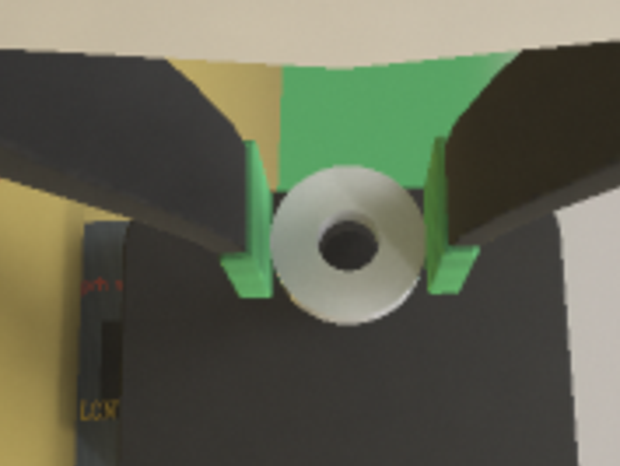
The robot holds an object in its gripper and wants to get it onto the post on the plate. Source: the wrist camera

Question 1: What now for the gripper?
It's lined up and straight, so push it straight on.
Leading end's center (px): (348, 250)
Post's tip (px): (349, 257)
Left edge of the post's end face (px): (321, 257)
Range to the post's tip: 15.4 cm
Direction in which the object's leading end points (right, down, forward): [-0.01, 0.22, 0.97]
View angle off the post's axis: 14°
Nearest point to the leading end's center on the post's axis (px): (349, 251)
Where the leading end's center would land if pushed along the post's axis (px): (348, 256)
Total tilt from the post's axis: 0°
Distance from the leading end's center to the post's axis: 0.2 mm
